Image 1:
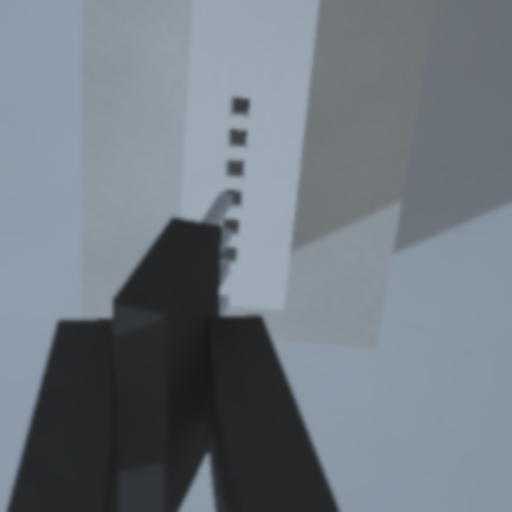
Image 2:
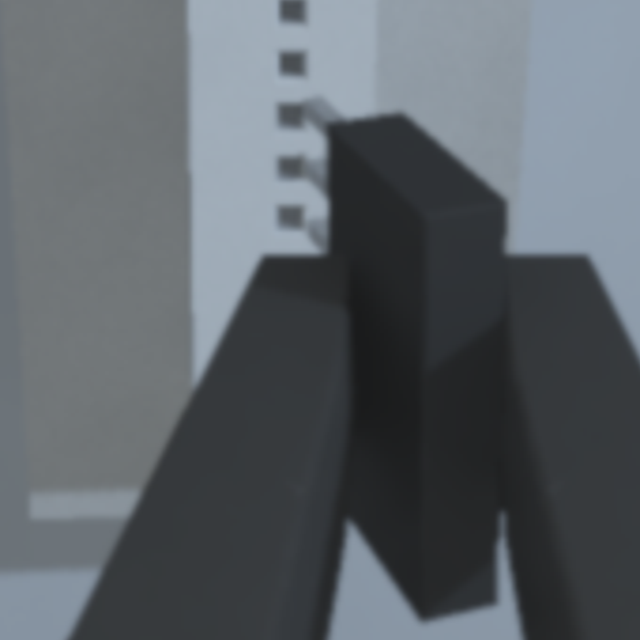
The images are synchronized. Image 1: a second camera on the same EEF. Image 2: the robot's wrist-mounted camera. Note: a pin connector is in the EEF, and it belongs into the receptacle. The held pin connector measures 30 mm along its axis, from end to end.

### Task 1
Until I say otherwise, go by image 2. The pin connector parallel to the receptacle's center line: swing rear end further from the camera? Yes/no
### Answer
No
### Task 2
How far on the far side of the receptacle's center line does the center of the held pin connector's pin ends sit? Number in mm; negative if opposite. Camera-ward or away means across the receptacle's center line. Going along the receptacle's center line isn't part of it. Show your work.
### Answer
Image 2: leading end at (316, 255), receptacle at (290, 144)
Image 1: leading end at (223, 283), receptacle at (234, 183)
Let g be the gap along the axis, d the offset away from image 2's camera, and s the offset to the right in image 2
s ≈ 0.2 mm
In image 2 it looks 9.2 mm out along the axis: 0.35 g + 0.94 d = 9.2
In image 1 it looks 13.1 mm out along the axis: 0.48 g - 0.85 d + 0.2 s = 13.1
Solving: g = 26.8 mm, d = -0.2 mm
Final answer: -0.2
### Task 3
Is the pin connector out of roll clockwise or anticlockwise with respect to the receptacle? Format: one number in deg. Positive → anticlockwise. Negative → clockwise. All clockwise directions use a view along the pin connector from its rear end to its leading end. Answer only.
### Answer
2
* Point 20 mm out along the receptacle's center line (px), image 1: (227, 253)
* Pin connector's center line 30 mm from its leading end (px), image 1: (141, 424)
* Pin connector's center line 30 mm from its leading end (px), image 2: (462, 421)
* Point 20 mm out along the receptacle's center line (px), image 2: (307, 224)
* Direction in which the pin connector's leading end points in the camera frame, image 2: [-0.38, -0.42, 0.83]
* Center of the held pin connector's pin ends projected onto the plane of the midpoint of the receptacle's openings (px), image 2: (292, 142)
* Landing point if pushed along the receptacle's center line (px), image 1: (233, 184)
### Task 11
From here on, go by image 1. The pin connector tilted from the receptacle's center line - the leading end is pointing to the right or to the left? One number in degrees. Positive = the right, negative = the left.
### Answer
14
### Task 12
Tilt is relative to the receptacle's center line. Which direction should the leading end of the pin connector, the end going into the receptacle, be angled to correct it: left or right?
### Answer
left
